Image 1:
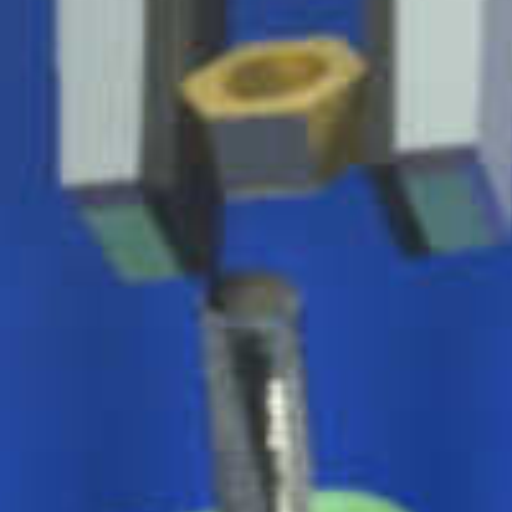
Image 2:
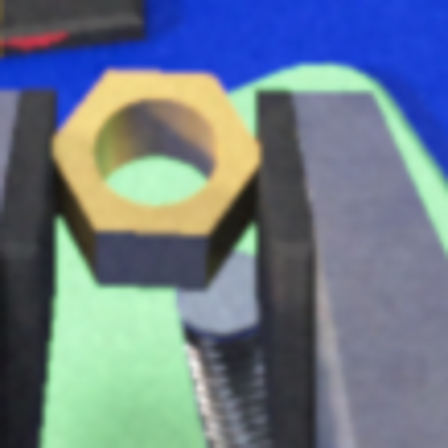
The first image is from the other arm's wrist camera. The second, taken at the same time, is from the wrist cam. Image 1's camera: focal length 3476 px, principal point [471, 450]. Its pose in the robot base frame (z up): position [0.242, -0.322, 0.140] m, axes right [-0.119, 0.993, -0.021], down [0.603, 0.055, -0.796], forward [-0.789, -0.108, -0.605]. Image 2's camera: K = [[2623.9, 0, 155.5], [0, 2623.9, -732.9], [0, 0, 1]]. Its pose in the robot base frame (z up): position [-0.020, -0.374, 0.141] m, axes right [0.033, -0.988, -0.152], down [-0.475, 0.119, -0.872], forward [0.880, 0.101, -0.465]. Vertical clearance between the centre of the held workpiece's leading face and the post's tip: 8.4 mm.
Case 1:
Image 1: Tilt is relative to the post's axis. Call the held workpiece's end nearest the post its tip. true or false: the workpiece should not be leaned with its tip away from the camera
false

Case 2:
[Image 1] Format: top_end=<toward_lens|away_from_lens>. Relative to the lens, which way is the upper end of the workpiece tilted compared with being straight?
top_end=away_from_lens

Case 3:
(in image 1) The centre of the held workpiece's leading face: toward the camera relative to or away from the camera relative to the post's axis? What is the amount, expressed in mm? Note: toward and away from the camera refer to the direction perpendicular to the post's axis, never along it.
Away, 1 mm

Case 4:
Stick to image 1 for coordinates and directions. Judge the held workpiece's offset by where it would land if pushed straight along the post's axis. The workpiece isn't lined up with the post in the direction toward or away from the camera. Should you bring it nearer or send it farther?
Nearer

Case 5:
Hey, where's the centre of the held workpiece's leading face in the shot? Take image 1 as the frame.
[290, 158]

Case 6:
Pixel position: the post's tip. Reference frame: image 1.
[249, 295]

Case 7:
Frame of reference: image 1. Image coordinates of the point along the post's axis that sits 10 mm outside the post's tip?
[238, 148]

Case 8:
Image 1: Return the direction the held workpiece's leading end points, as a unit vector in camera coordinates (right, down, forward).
[0.16, 0.86, 0.49]

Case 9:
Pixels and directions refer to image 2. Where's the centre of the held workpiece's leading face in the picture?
[156, 211]

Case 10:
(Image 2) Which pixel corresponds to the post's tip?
[227, 290]

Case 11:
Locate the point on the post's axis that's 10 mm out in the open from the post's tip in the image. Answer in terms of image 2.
[200, 159]

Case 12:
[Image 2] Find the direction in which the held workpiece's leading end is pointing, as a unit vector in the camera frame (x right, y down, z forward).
[0.00, 0.82, 0.57]

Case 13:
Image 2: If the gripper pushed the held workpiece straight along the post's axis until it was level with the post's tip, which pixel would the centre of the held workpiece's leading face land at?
[179, 320]

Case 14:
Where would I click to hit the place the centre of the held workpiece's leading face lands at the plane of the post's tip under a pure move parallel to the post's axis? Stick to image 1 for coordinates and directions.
[297, 280]
